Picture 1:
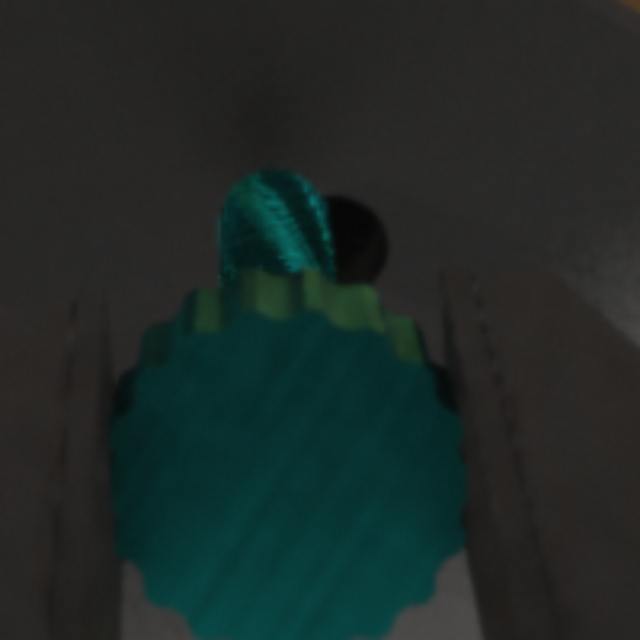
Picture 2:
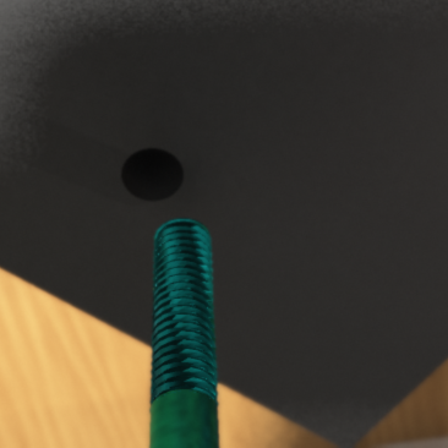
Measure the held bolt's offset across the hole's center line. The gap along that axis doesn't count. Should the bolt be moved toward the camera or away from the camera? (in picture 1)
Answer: away from the camera
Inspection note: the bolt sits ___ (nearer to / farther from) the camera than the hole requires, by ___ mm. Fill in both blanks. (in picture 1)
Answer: Nearer to, 4 mm
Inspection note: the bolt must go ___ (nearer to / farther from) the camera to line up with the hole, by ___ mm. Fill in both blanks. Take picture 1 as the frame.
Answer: Farther from, 4 mm
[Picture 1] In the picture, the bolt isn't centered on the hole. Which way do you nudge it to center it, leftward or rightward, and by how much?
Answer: Rightward, 3 mm
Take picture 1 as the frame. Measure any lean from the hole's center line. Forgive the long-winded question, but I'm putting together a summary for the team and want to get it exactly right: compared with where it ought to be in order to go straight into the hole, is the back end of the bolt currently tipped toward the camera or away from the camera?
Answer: Toward
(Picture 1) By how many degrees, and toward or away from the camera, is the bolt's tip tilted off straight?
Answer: 8.8 degrees, away from the camera.
